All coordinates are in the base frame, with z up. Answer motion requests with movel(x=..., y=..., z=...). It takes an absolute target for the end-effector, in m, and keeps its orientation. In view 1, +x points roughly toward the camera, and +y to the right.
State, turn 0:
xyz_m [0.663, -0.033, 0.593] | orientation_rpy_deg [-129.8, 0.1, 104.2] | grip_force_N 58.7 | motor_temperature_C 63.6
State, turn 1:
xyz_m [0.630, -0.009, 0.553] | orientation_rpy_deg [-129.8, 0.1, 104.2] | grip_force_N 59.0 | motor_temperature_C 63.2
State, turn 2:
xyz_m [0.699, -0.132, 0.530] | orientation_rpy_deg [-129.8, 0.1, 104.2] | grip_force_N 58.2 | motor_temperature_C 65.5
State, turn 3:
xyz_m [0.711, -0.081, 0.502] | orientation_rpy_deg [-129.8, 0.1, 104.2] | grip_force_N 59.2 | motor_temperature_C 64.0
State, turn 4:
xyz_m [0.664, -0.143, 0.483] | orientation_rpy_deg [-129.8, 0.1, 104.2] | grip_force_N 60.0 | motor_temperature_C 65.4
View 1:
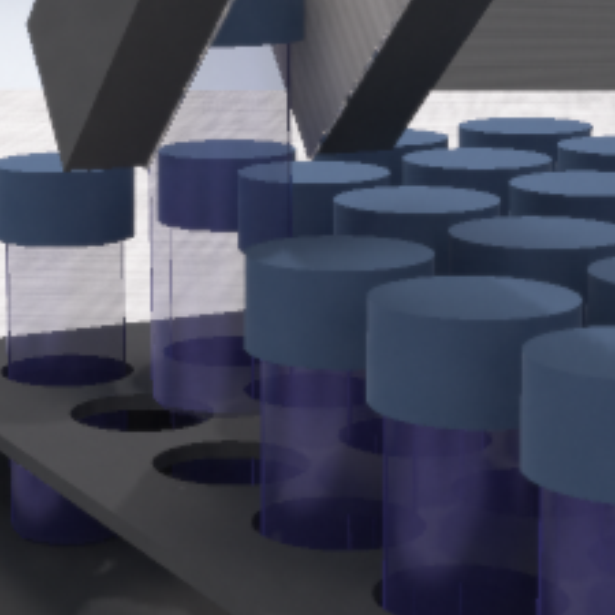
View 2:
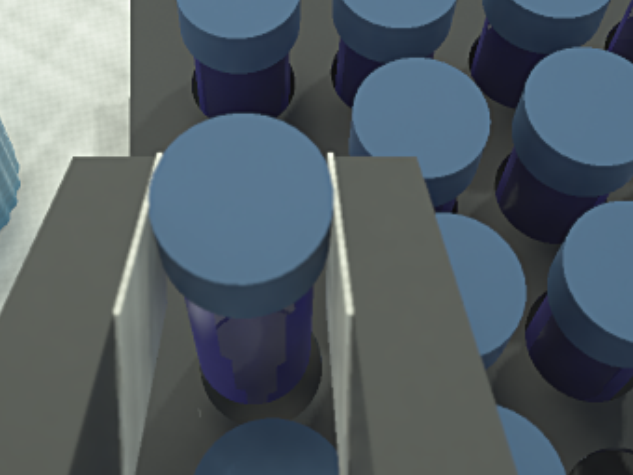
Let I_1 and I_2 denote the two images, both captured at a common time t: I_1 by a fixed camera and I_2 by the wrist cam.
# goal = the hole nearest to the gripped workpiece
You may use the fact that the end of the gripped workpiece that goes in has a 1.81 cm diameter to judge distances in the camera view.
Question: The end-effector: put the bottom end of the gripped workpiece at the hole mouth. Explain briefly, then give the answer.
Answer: Now at [0.664, -0.143, 0.483]
Move by [0.000, 0.001, -0.008]
x: 0.664 + 0.000 = 0.664
y: -0.143 + 0.001 = -0.142
z: 0.483 - 0.008 = 0.475
Final answer: movel(x=0.664, y=-0.142, z=0.475)
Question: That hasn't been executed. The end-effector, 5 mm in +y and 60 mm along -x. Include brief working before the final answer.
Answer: Now at [0.664, -0.143, 0.483]
Move by [-0.060, 0.005, 0.000]
x: 0.664 - 0.060 = 0.604
y: -0.143 + 0.005 = -0.138
z: 0.483 + 0.000 = 0.483
Final answer: movel(x=0.604, y=-0.138, z=0.483)
